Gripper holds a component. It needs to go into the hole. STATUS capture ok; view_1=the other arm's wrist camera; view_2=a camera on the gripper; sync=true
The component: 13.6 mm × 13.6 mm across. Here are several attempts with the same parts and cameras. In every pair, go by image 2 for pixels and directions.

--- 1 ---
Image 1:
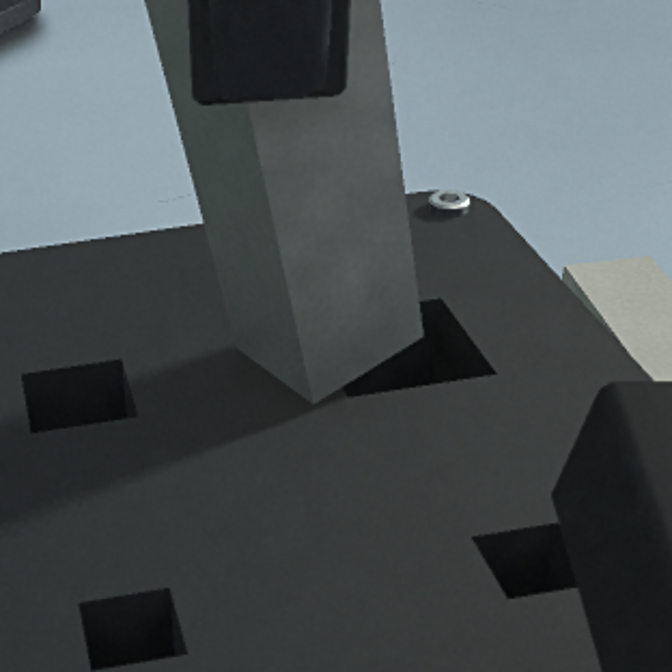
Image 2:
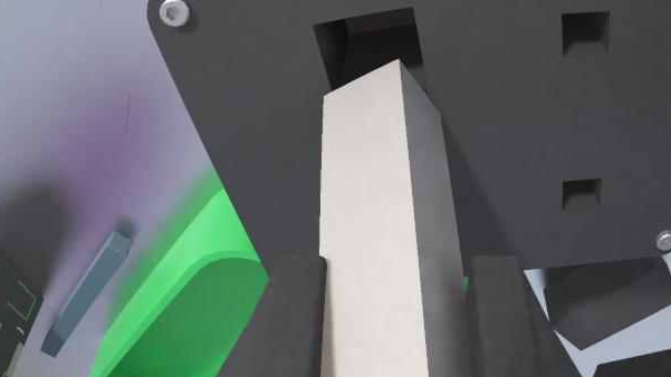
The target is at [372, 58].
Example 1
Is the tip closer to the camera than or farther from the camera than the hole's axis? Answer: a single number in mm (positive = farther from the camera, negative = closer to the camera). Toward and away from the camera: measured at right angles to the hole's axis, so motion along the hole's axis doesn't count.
7

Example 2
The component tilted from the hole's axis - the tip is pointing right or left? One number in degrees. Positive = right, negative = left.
-4.3

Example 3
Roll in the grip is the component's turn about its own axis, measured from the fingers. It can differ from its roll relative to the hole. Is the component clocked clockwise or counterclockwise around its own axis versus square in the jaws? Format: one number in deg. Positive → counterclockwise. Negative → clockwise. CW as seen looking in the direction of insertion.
29.9

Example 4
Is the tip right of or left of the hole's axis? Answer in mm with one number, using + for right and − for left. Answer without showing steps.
2
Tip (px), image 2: [383, 104]
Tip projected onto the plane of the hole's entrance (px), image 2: [383, 98]

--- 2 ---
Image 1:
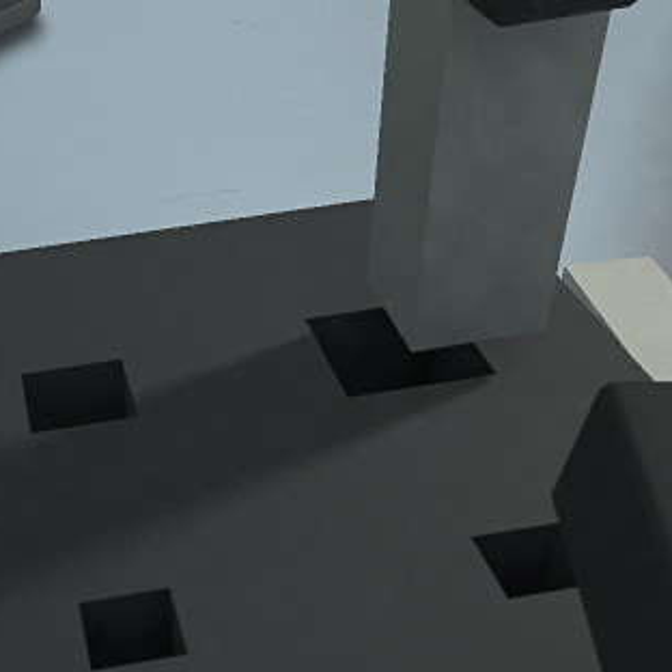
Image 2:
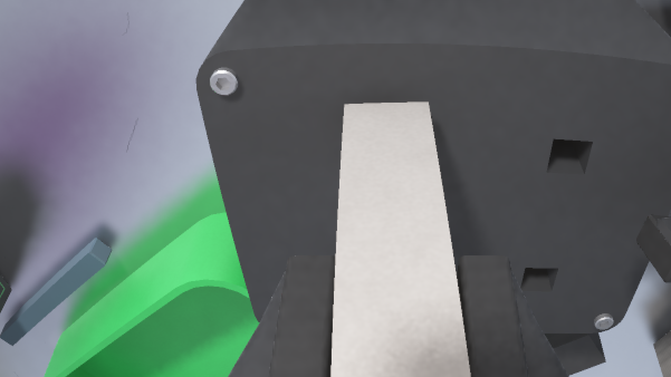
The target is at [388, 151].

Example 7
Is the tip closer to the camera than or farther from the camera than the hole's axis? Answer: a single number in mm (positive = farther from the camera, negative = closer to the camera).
-6

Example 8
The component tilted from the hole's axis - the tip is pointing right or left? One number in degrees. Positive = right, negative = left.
-2.4

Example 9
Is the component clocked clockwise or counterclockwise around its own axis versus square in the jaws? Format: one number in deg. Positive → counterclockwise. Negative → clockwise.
0.0

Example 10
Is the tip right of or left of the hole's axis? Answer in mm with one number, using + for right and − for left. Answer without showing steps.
0
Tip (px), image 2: [386, 137]
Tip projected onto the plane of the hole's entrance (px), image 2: [387, 125]

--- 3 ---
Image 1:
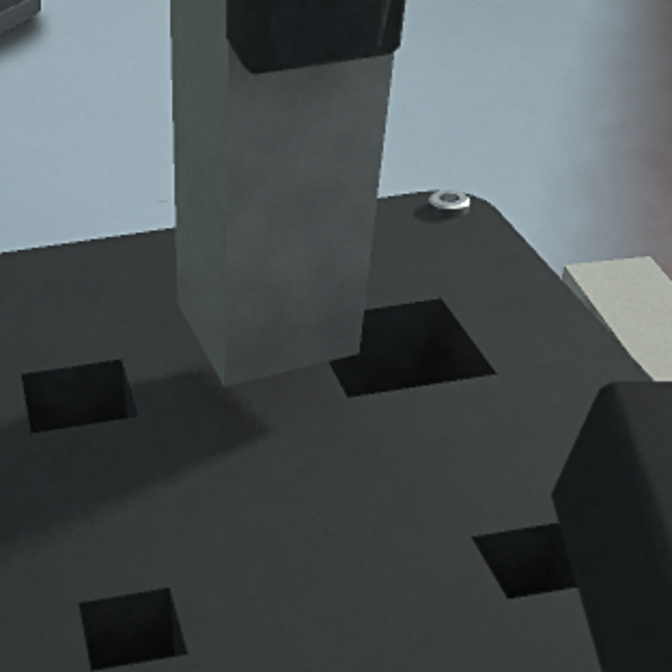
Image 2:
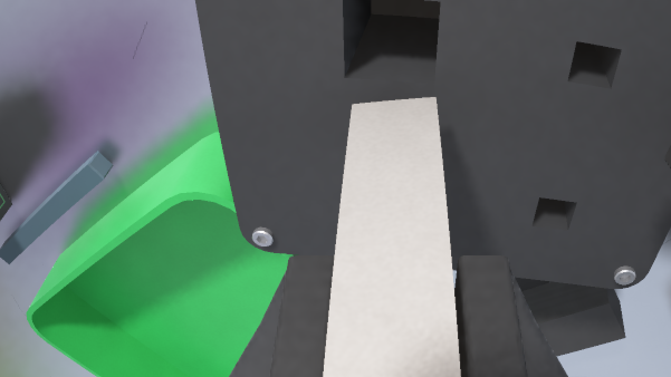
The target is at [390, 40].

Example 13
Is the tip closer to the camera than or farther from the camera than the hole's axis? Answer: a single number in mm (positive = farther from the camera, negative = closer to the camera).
14

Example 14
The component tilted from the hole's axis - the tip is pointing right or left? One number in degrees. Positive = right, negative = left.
-6.3

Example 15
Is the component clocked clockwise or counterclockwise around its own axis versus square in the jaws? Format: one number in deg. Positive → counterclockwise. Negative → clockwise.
5.7

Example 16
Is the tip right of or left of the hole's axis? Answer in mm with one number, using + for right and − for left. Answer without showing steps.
5
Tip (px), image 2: [398, 134]
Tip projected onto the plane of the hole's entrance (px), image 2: [402, 115]

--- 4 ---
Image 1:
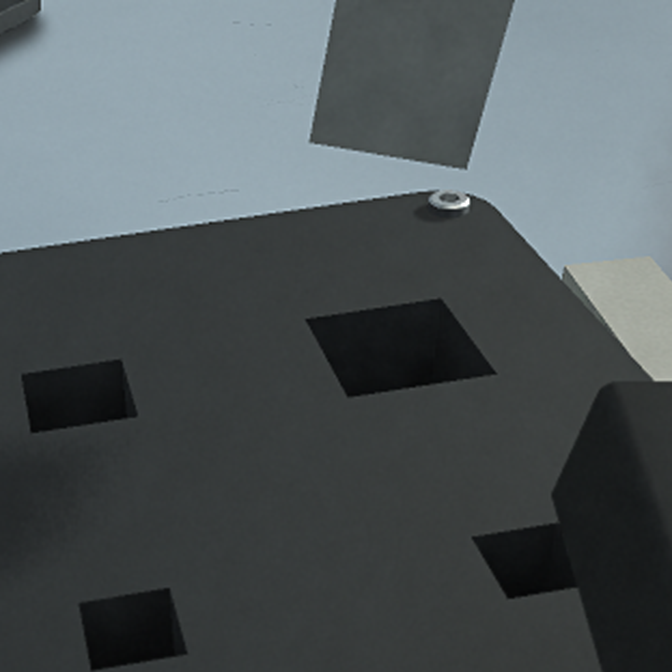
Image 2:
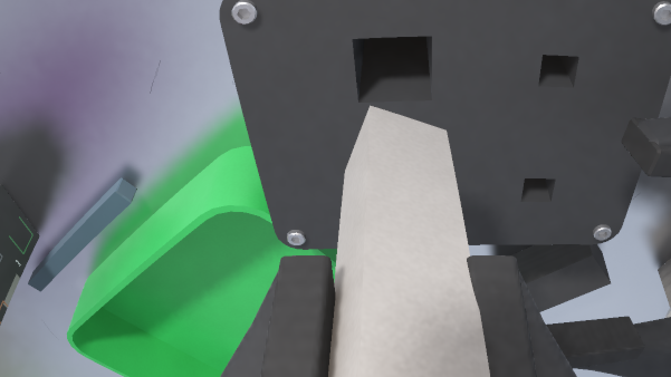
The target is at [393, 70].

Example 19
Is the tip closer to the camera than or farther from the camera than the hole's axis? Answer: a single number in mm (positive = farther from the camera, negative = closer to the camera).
2

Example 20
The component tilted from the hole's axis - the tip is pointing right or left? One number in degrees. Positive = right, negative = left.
-1.0

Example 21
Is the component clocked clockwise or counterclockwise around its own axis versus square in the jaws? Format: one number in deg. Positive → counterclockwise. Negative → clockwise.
-20.6

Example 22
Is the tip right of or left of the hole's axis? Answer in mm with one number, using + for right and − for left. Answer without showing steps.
0
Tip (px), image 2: [394, 150]
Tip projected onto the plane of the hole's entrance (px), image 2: [395, 80]
